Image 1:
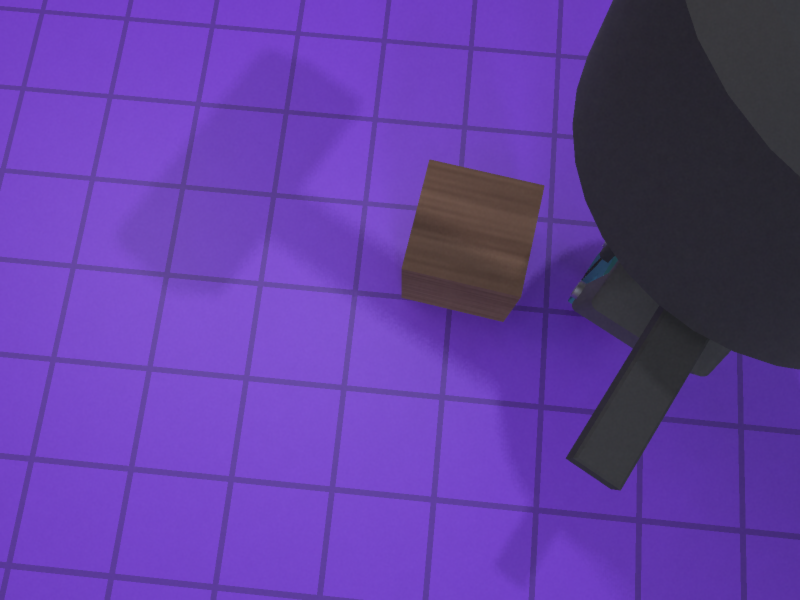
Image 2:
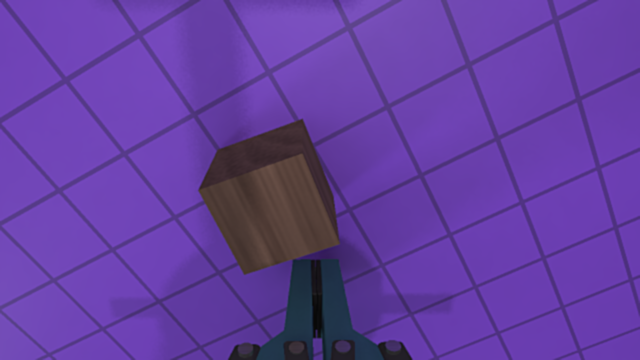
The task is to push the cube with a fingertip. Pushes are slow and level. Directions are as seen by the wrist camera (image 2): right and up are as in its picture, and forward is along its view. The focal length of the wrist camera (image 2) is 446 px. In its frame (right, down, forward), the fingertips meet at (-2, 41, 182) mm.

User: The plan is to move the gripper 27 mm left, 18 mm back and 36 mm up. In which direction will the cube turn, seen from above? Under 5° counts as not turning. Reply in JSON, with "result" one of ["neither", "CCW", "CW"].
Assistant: {"result": "CW"}
